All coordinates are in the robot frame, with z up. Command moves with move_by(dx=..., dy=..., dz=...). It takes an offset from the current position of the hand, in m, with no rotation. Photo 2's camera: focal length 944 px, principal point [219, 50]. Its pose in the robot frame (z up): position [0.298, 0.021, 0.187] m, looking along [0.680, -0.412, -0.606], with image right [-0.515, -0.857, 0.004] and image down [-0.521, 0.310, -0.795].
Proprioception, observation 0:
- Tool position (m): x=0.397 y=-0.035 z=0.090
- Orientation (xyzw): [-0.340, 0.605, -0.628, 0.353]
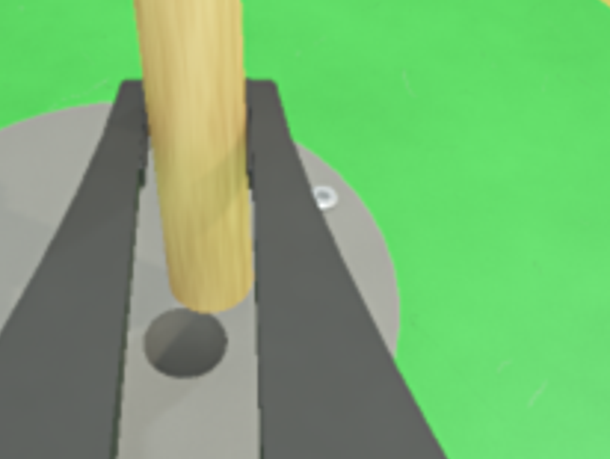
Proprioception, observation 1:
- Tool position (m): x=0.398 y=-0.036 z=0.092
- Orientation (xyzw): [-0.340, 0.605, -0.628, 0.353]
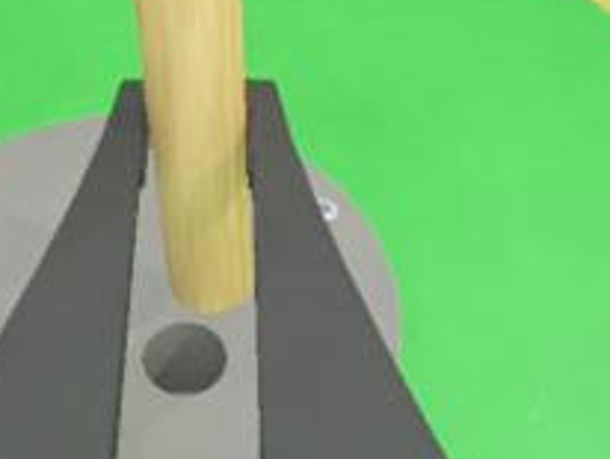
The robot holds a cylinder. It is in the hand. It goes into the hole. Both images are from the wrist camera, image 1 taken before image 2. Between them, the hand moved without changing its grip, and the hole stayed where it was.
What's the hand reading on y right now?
-0.036 m

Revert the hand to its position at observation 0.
move_by(dx=-0.001, dy=0.001, dz=-0.002)

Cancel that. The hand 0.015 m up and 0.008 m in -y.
move_by(dx=0.000, dy=-0.008, dz=0.015)
